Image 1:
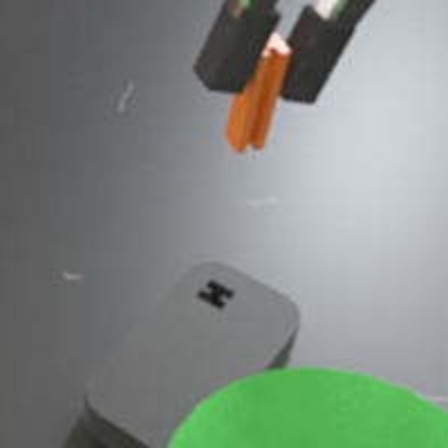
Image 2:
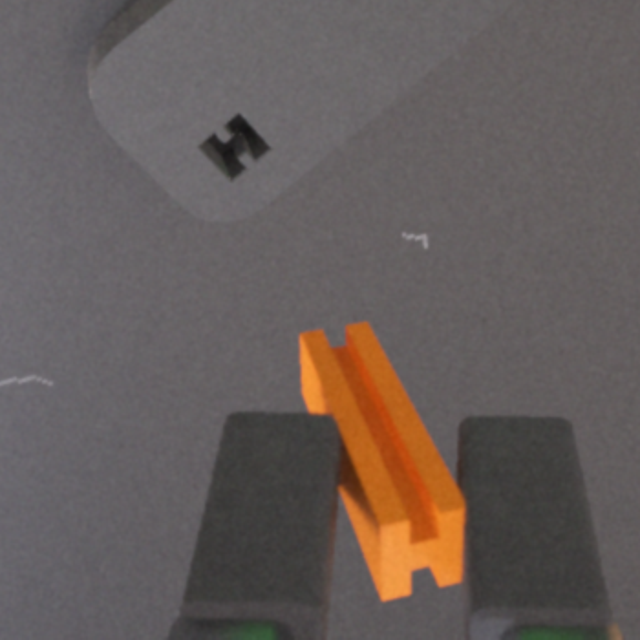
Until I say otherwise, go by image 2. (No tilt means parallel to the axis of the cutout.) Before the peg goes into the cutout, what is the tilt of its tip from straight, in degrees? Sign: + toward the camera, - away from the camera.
-3°
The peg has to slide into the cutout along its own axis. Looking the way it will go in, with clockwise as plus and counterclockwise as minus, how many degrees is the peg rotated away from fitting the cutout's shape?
+35°
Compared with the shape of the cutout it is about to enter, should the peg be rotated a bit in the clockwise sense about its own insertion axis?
No
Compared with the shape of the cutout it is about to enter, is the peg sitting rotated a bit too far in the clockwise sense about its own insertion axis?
Yes
